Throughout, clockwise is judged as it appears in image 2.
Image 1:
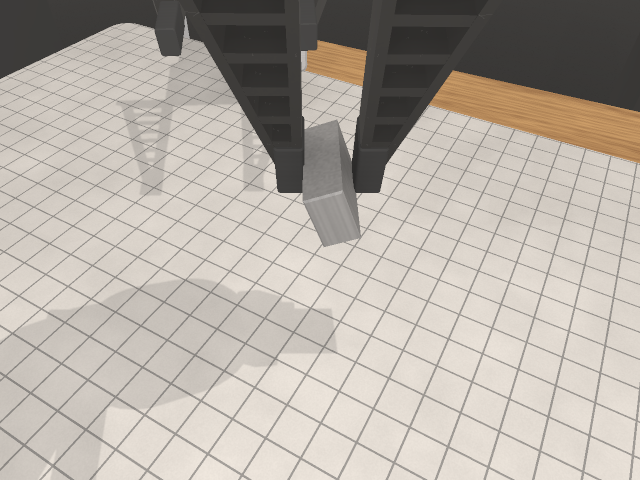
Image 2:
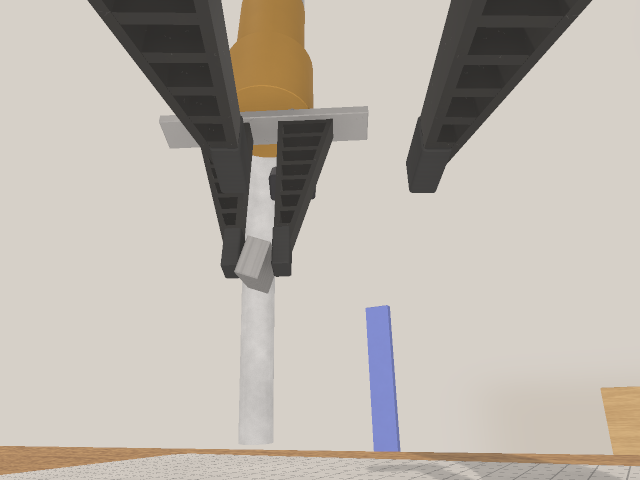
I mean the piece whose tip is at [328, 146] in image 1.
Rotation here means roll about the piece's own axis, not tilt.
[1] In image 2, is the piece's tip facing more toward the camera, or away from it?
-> Toward
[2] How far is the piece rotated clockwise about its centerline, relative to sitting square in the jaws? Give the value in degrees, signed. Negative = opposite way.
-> 19
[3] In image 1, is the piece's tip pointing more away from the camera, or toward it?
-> Away
